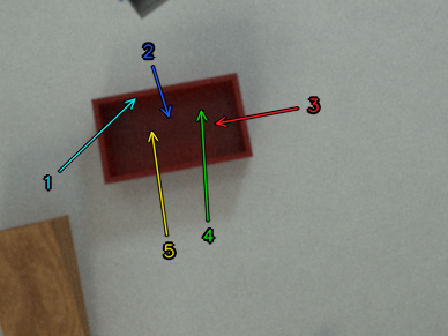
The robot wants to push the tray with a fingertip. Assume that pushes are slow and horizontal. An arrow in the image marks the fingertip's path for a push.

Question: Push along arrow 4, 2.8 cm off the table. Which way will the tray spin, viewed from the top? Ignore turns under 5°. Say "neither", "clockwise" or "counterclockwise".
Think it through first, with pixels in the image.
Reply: The push goes from (207, 220) to (201, 111).
In the image, it goes mostly up.
The center of mass is at (173, 129).
The push's line passes right of the center of mass.
Pushing up, right of the center of mass, turns it counterclockwise.
Answer: counterclockwise
